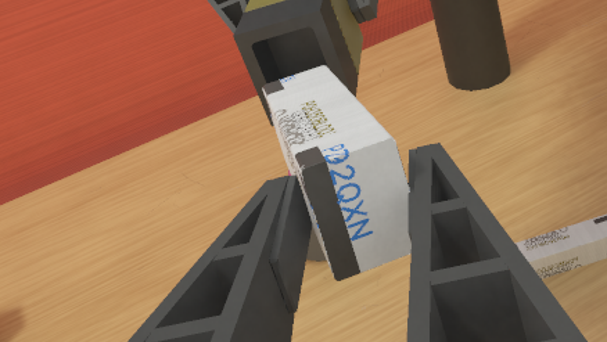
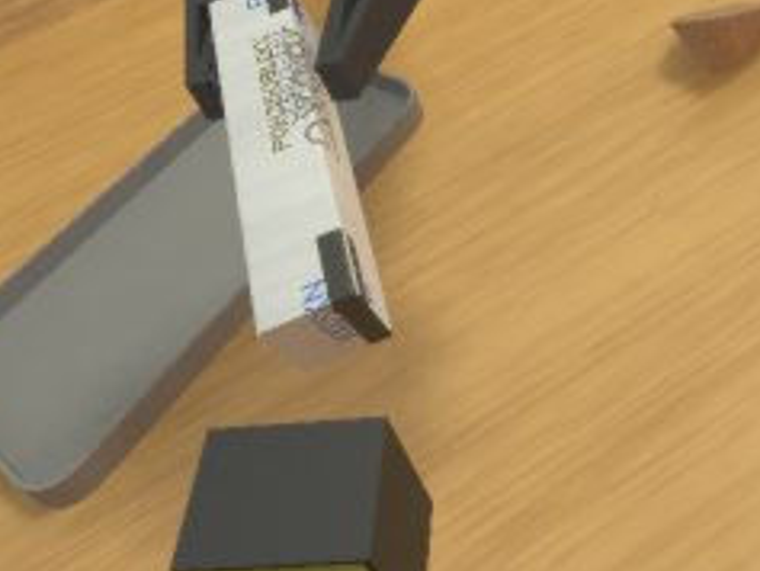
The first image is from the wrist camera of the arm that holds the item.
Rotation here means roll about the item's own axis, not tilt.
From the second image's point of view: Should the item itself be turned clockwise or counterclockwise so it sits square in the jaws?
Counterclockwise
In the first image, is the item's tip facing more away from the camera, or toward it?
Away
